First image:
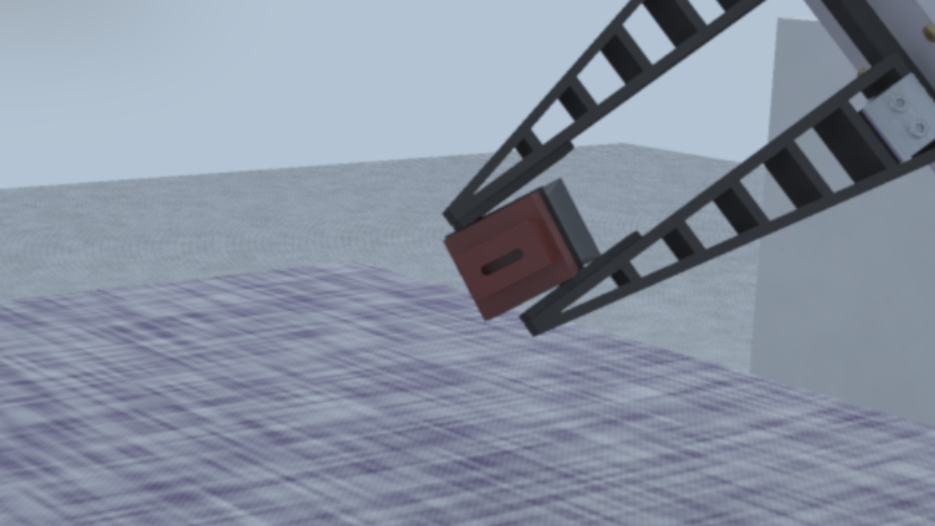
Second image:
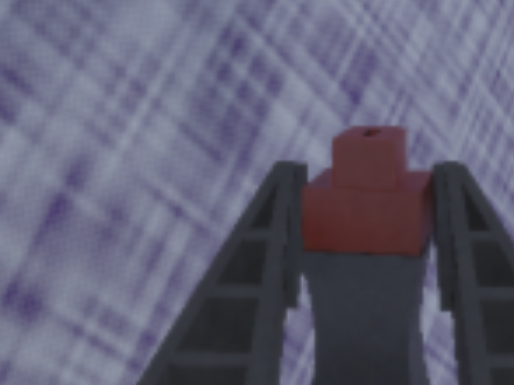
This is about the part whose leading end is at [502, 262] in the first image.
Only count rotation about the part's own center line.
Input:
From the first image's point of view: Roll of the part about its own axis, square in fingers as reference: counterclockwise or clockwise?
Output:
clockwise
